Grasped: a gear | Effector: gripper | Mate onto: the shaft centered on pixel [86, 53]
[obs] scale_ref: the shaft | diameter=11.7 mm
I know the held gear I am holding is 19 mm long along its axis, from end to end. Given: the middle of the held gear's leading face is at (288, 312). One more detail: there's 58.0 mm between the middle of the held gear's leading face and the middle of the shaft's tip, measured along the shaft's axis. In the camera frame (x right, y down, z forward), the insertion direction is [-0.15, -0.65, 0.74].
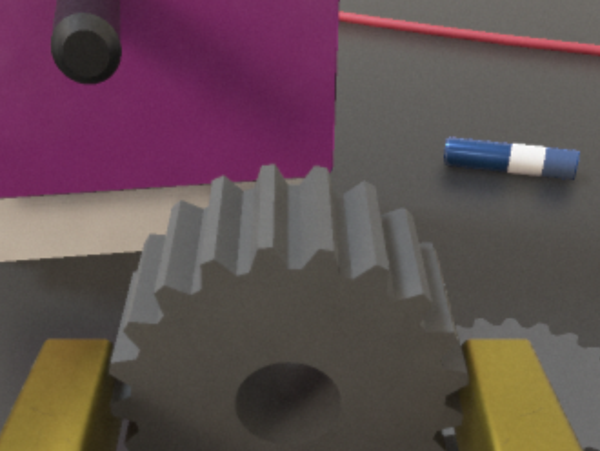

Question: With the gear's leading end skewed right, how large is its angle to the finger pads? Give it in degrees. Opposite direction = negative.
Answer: 0

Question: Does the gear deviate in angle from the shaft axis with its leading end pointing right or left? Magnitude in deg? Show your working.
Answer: Leading end at (288, 312)
10 mm back along its center line: (288, 358)
If it were straight, that would be at (300, 357)
The difference has a component of 12.2 px left
At about 8.08 px/mm, that's 12.2 / 8.08 = 1.5 mm
Its tail end leans asin(1.5 / 10) = 9° that way, so its leading end points right
Answer: 9 deg right

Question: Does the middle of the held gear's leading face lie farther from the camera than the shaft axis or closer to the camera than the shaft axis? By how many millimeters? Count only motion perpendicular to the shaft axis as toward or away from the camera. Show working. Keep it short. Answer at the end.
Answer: Leading end at (288, 312), shaft at (86, 53)
Gap along the axis ≈ 58.0 mm
Pushed straight on, it lands at (239, 133)
Its miss has a component of 93.7 px farther from the camera
Scale that way ≈ 5.79 px/mm
Offset = 93.7 / 5.79 = 16.2 mm
Answer: 16.2 mm farther

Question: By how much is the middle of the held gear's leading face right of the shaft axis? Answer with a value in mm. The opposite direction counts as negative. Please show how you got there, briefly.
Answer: Leading end at (288, 312), shaft at (86, 53)
Gap along the axis ≈ 58.0 mm
Pushed straight on, it lands at (239, 133)
Its miss has a component of 141.4 px right
Scale that way ≈ 5.8 px/mm
Offset = 141.4 / 5.8 = 24.4 mm
Answer: 24.4

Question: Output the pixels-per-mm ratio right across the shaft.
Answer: 6.1

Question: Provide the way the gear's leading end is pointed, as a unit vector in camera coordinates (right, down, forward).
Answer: [0.00, -0.66, 0.75]
